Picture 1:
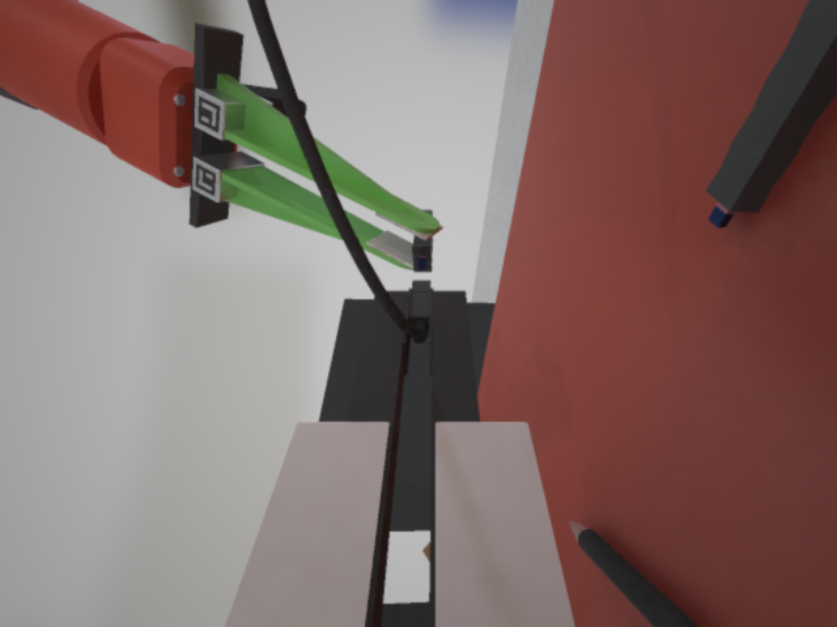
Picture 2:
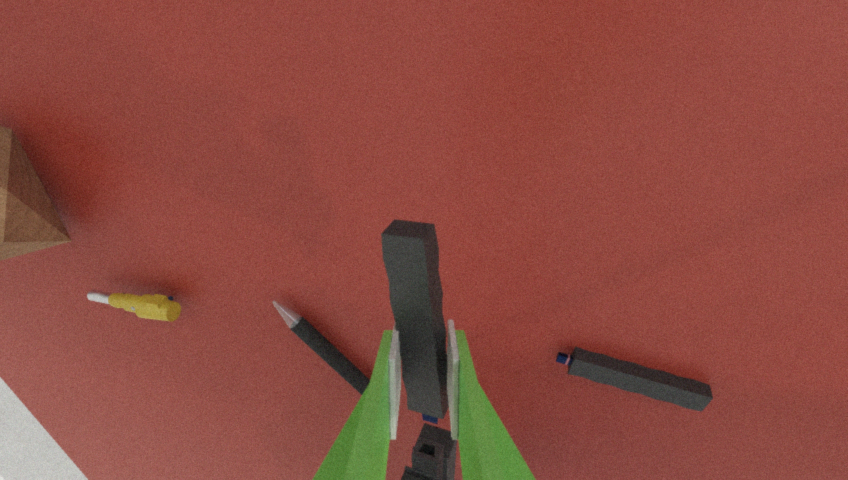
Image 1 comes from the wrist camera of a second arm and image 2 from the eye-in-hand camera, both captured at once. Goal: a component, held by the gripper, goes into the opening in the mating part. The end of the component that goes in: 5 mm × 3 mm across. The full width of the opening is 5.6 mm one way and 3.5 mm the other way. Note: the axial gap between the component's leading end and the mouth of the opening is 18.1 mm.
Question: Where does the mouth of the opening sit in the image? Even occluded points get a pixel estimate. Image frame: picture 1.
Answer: [421, 290]

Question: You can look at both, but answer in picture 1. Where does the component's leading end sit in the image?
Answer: [421, 265]

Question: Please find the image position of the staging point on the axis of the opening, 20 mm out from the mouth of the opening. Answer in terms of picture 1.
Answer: [423, 266]

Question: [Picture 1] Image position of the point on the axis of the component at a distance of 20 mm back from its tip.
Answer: [423, 249]

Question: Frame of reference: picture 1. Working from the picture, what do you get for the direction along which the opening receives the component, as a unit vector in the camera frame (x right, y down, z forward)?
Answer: [0.00, 0.56, -0.83]

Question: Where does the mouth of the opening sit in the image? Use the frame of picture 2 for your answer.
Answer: [427, 449]

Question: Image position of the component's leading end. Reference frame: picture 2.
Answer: [431, 418]

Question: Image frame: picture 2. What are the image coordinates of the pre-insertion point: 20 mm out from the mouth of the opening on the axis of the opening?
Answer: [428, 411]

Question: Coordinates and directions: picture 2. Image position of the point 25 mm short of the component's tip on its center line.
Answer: [424, 362]

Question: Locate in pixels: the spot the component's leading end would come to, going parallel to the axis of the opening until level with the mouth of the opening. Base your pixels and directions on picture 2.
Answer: [431, 452]

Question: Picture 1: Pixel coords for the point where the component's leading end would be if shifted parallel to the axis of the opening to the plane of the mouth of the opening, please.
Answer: [420, 287]

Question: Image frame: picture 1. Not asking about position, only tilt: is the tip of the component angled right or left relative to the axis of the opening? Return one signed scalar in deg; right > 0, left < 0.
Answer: -1

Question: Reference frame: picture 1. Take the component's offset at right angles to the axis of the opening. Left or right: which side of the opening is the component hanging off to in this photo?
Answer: left

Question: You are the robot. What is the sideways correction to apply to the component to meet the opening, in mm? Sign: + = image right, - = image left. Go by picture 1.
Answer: +1 mm

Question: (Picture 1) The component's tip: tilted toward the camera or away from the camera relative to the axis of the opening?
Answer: Toward

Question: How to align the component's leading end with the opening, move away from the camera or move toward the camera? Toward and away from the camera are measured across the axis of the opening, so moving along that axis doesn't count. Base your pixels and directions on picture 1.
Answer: Away

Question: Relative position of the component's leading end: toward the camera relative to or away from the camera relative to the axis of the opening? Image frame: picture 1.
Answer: Toward
